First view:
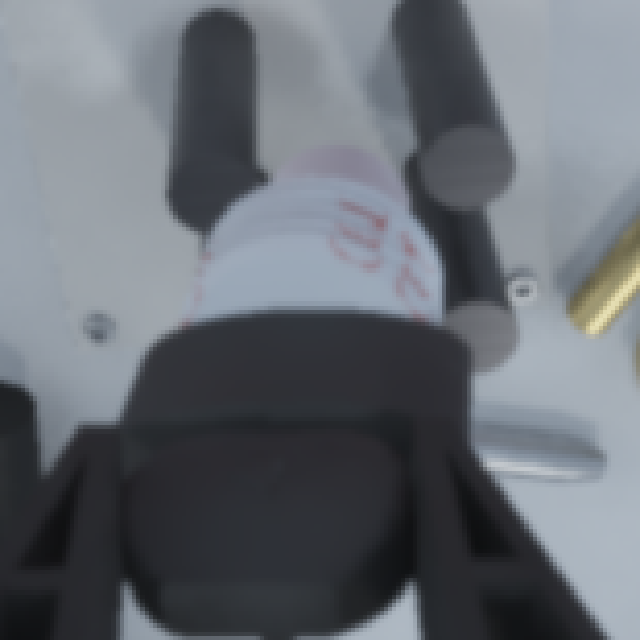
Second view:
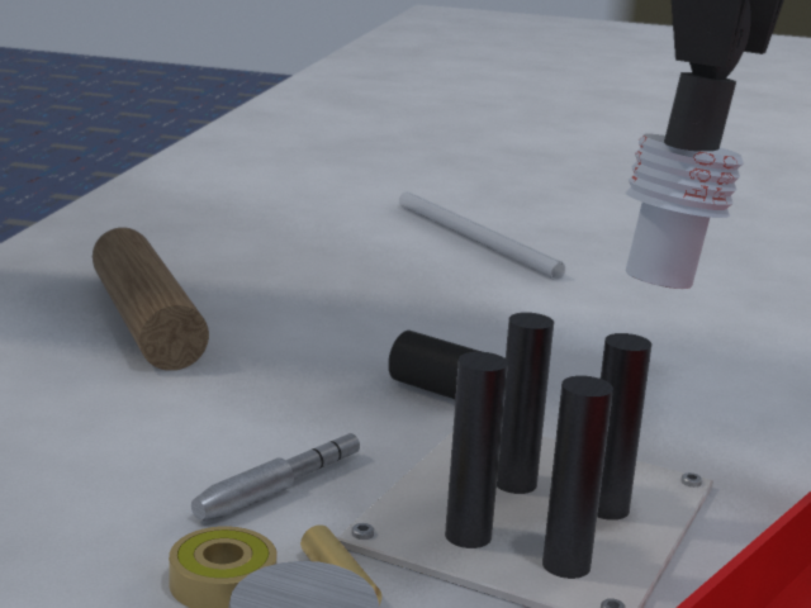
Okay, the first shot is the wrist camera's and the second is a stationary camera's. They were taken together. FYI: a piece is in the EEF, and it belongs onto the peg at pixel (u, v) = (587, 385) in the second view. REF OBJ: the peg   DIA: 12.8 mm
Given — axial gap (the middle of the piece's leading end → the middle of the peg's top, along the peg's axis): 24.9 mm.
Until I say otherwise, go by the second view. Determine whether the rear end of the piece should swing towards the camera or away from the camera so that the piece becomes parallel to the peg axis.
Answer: Towards

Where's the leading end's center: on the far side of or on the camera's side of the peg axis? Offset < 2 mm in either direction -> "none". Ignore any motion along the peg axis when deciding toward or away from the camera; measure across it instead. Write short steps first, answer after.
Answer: The second view: leading end at (658, 279), peg at (587, 385)
The first view: leading end at (337, 209), peg at (469, 168)
Let g be the gap along the axis, d the offset away from the second view's camera, and s the offset to the right in the second view
s ≈ 14.1 mm
In the second view it looks 28.8 mm out along the axis: 0.92 g + 0.39 d - 0.01 s = 28.8
In the first view it looks -16.1 mm across the axis (right is positive): -1.0 d - 0.06 s = -16.1
Solving: g = 25.0 mm, d = 15.3 mm
Answer: Far side

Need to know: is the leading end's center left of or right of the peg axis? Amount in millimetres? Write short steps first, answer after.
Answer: Leading end at (658, 279), peg at (587, 385)
Gap along the axis ≈ 24.9 mm
Pushed straight on, it lands at (646, 370)
Its miss has a component of 56.5 px right
Scale that way ≈ 4.01 px/mm
Offset = 56.5 / 4.01 = 14.1 mm
Answer: Right, 14.1 mm

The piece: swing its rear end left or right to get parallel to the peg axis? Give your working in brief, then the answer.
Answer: Leading end at (658, 279)
50 mm back along its center line: (708, 81)
If it were straight, that would be at (685, 80)
The difference has a component of 23.8 px right
At about 4.27 px/mm, that's 23.8 / 4.27 = 5.6 mm
Its rear end leans asin(5.6 / 50) = 6° that way, so its leading end points left
Answer: Left
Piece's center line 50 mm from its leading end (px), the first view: (285, 449)
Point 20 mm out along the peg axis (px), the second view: (596, 310)
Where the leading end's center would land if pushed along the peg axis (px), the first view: (327, 117)
